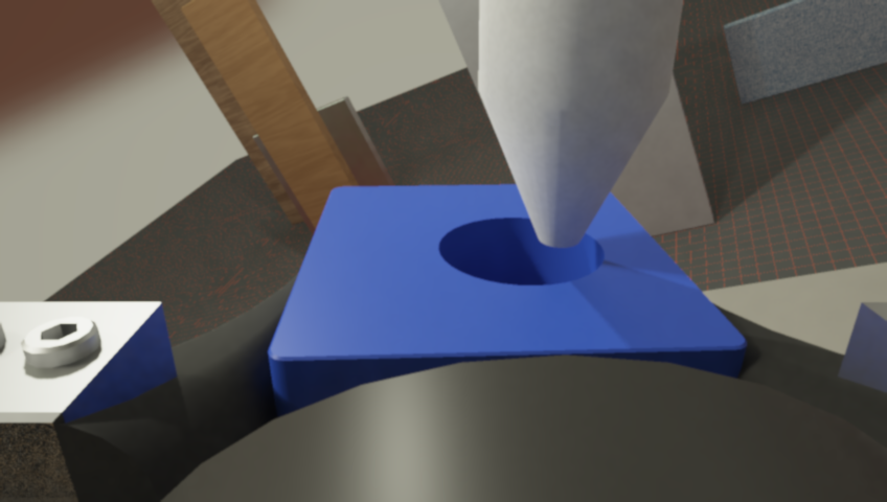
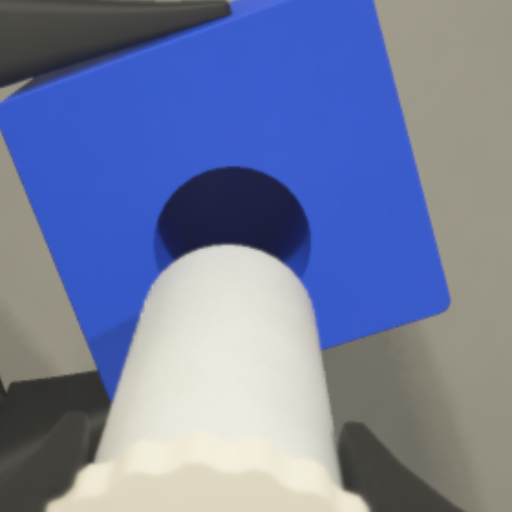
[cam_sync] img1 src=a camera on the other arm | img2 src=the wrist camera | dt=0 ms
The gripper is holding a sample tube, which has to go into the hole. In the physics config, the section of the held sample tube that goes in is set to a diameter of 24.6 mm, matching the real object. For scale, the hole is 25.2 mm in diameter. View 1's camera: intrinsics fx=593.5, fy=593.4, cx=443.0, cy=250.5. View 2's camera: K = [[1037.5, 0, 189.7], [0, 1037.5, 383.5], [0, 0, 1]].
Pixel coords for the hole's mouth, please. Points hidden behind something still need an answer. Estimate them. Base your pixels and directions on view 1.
(520, 247)

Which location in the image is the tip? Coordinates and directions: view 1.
(559, 238)

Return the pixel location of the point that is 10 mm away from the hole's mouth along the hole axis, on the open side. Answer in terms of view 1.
(524, 185)

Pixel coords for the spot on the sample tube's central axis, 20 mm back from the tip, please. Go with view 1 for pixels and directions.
(569, 104)

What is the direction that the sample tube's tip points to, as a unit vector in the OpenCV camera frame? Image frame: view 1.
[0.02, 0.89, 0.45]

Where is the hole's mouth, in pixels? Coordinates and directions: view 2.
(232, 245)

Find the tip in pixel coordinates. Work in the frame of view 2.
(230, 284)

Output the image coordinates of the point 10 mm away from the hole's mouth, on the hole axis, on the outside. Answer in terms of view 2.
(233, 262)

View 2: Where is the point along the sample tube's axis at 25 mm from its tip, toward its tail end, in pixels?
(227, 337)

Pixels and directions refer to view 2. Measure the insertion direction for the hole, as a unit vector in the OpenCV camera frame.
[0.02, -0.39, 0.92]

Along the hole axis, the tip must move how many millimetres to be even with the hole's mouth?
2.2 mm

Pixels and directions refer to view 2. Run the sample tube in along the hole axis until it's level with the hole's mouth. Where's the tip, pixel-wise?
(230, 280)

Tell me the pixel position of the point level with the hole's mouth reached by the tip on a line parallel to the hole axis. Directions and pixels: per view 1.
(558, 252)

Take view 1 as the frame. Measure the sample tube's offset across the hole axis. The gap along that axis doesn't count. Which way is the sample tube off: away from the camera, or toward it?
toward

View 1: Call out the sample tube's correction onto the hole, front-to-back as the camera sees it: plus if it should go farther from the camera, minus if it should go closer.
+0.8 mm

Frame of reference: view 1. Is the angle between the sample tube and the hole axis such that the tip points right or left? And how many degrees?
1° right

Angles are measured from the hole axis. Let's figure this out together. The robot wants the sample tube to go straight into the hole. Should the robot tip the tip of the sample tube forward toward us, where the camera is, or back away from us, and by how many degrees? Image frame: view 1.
Forward toward us, 2 degrees.

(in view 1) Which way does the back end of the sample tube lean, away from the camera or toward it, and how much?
Toward the camera, 2 degrees.
